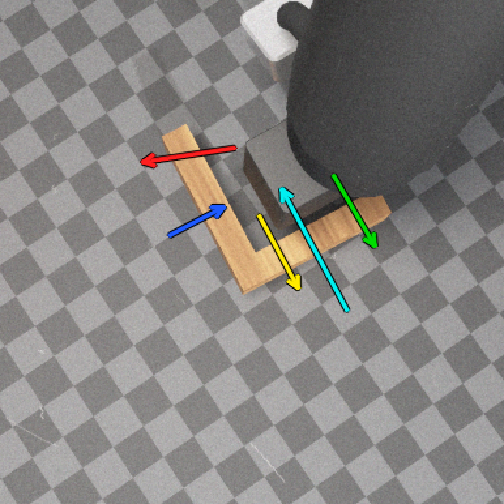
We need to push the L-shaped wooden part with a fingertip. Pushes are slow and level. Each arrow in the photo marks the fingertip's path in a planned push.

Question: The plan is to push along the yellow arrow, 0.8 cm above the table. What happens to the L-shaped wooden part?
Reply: It slides along with almost no turn.
